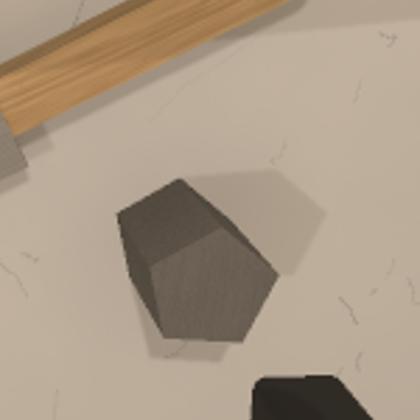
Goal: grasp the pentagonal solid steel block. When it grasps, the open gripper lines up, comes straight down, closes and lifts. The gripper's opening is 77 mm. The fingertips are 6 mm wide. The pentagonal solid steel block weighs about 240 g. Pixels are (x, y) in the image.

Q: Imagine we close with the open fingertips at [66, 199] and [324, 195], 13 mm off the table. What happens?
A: A finger catches its edge, and pushes it aside.
